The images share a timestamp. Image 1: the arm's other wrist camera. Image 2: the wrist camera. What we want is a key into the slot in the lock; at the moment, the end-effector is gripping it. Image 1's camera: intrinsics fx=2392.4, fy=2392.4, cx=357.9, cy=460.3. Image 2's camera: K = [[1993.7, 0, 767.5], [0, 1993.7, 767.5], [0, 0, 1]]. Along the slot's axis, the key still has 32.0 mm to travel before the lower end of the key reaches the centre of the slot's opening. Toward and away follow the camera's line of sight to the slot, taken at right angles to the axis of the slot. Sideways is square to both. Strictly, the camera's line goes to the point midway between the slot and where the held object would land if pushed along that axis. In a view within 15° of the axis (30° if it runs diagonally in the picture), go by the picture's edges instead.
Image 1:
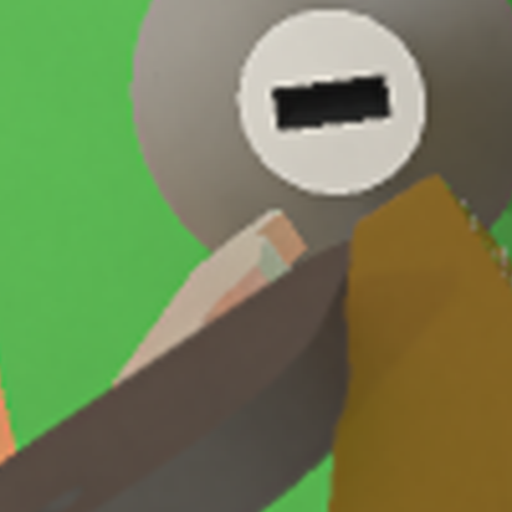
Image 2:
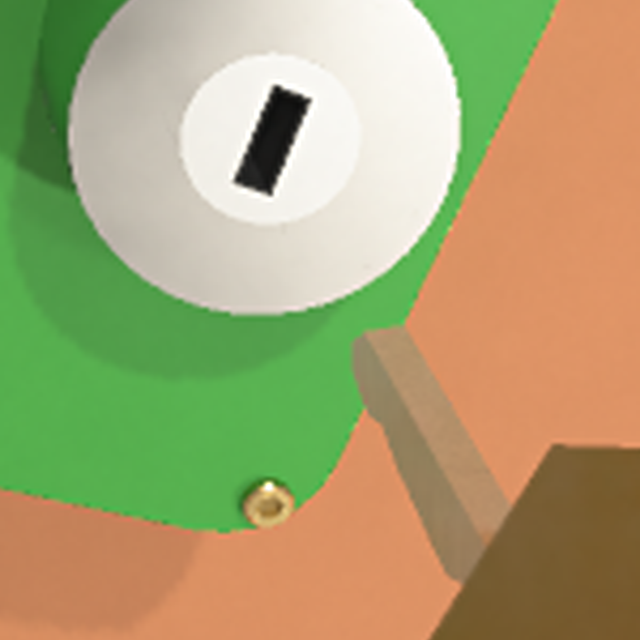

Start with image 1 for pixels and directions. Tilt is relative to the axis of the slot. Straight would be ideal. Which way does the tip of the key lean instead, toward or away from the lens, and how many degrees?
Away from the lens, 4°
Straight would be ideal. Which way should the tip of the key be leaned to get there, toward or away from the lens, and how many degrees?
Toward the lens, 4°
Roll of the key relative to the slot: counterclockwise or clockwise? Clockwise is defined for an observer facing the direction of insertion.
counterclockwise
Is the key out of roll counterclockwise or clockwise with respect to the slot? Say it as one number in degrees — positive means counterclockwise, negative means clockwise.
26
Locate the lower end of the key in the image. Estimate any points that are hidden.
[267, 239]
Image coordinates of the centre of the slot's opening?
[331, 103]
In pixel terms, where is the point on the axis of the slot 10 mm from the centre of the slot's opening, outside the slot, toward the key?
[311, 138]
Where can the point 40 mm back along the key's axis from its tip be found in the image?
[139, 442]
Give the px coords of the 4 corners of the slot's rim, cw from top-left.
[270, 88], [385, 73], [392, 117], [278, 132]
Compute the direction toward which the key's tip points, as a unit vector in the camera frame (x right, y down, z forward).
[0.12, -0.33, 0.94]
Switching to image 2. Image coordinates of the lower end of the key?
[371, 354]
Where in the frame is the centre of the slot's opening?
[272, 141]
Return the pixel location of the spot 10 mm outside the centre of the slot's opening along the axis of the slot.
[303, 200]
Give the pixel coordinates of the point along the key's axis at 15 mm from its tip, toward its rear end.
[445, 485]
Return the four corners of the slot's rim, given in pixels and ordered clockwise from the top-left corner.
[272, 83], [313, 98], [271, 196], [231, 183]
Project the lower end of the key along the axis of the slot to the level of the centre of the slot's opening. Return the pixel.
[261, 143]
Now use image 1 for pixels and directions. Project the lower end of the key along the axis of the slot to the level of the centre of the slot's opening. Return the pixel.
[339, 111]
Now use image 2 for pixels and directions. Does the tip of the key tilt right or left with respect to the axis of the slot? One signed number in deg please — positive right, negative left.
-1
